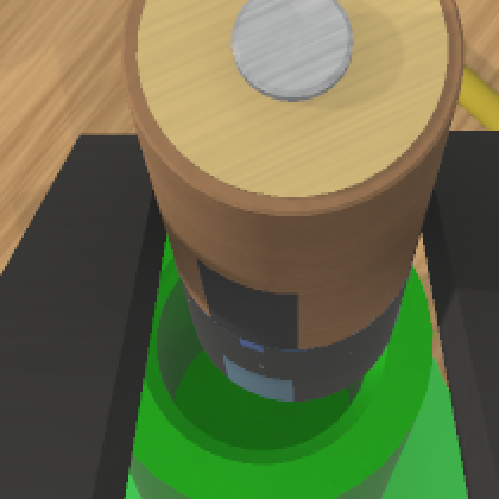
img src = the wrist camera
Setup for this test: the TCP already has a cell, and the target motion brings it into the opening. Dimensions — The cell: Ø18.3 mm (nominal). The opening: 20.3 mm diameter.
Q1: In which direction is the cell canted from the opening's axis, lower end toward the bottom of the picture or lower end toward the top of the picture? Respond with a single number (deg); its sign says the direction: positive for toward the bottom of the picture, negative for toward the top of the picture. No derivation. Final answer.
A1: -3.1
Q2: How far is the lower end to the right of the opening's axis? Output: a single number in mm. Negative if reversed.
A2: 2.7
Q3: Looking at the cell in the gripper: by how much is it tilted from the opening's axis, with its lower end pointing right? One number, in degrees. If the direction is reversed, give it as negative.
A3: 1.3
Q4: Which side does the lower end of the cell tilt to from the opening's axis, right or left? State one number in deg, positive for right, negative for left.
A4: 1.3
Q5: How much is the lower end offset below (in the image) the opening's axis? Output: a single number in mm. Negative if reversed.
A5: -0.8
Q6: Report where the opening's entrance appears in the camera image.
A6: (263, 338)
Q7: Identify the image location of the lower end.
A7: (294, 296)
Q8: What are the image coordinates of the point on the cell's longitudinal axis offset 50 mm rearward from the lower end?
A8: (293, 129)
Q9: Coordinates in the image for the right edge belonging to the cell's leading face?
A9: (398, 296)
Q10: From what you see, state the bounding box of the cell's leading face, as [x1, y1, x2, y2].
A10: [190, 195, 398, 401]
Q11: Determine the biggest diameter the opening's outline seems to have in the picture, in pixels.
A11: 215 px
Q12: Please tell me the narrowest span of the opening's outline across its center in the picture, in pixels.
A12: 212 px
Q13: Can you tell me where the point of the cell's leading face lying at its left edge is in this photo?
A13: (190, 296)
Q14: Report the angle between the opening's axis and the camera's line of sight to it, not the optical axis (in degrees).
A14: 13.3°
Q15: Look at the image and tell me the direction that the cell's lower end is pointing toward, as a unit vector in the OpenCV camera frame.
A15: [0.00, 0.36, 0.93]
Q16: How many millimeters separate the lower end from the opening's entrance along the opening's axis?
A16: Hard to tell from nearly end-on: roughly 4 to 22 mm. A look from the side would help.
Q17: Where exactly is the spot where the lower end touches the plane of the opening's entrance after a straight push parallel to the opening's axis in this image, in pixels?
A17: (291, 330)
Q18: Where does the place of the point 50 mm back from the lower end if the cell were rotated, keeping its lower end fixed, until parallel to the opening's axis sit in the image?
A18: (311, 87)
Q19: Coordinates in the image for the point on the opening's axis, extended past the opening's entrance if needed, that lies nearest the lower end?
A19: (264, 304)
